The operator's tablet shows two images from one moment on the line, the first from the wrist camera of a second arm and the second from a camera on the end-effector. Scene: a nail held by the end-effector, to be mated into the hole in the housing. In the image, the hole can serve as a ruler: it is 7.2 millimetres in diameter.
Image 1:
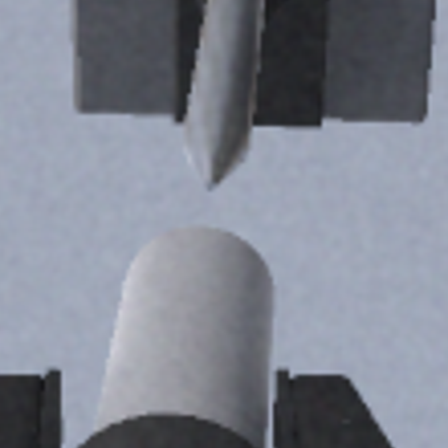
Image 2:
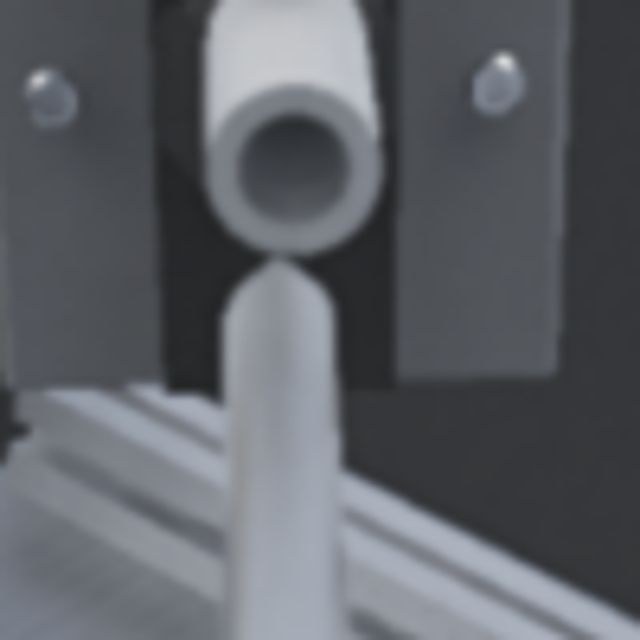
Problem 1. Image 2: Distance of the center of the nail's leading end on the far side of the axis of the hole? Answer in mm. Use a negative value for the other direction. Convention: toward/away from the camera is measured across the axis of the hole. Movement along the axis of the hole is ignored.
-0.2
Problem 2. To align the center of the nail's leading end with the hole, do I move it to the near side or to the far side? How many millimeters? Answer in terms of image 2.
Far side, 0.2 mm
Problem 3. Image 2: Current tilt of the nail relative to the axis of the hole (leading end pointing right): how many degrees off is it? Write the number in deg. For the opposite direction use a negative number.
1
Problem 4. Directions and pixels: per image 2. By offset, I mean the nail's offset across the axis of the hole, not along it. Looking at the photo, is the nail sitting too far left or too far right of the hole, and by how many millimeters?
Too far left, 1.2 mm
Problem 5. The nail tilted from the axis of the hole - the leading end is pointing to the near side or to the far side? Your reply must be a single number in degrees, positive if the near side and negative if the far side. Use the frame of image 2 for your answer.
0
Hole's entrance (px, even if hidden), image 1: [199, 295]
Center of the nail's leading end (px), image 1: [210, 185]
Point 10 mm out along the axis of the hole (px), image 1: [207, 235]
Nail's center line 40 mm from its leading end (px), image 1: [234, 16]
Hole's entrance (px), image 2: [293, 169]
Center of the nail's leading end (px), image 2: [278, 264]
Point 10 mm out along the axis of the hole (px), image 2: [297, 226]
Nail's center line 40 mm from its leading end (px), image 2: [284, 587]
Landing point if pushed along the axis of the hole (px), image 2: [274, 167]
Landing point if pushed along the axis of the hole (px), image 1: [197, 279]
